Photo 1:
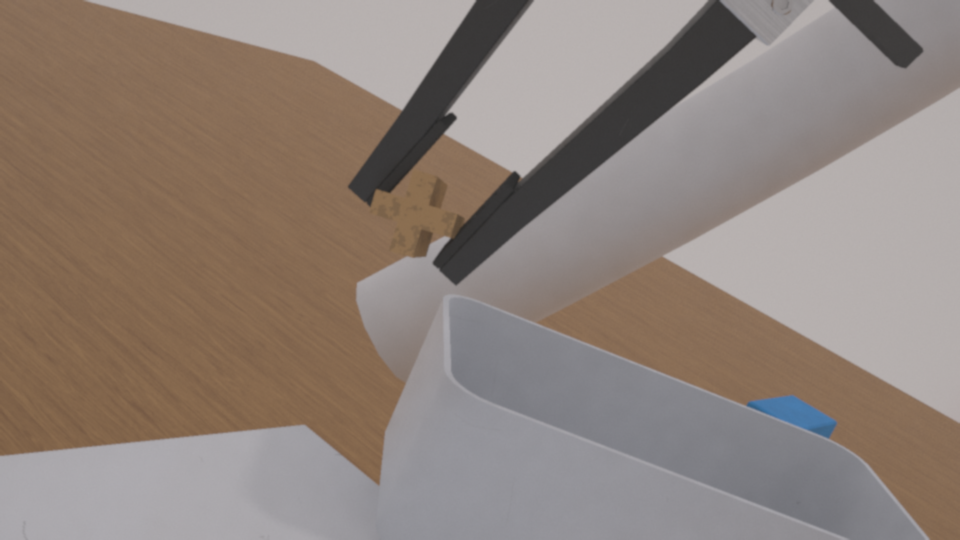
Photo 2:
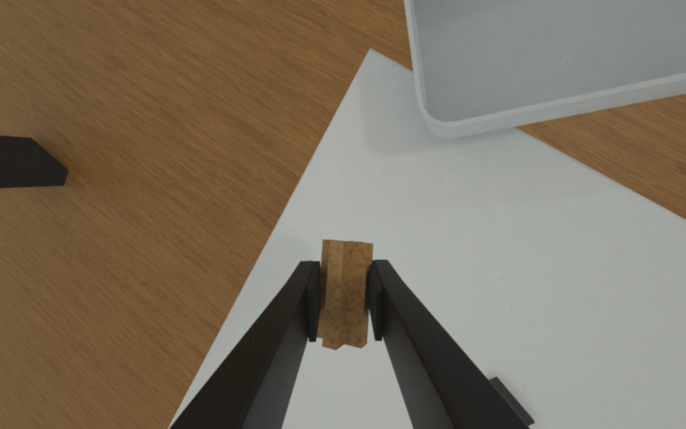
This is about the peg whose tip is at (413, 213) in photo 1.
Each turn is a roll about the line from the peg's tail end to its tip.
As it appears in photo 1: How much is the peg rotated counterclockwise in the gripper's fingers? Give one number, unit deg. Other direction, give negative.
26
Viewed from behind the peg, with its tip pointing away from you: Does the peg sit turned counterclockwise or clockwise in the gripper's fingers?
Clockwise
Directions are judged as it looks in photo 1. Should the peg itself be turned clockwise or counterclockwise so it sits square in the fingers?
Clockwise
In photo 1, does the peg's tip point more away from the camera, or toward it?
Toward
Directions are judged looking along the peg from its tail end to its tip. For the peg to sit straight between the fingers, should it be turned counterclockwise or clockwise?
Counterclockwise
